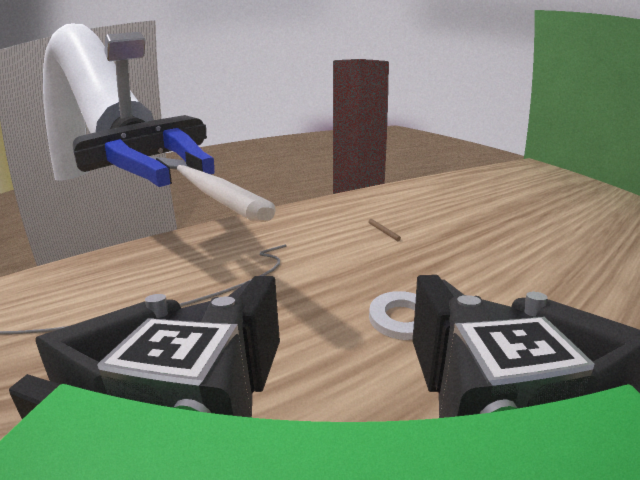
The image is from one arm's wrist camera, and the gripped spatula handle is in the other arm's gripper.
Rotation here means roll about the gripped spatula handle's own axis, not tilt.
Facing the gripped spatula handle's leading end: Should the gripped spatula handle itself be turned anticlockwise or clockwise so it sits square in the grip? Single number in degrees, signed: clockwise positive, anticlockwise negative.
-18

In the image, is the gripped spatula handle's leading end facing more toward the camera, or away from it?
Toward

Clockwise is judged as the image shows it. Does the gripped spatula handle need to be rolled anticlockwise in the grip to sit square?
Yes
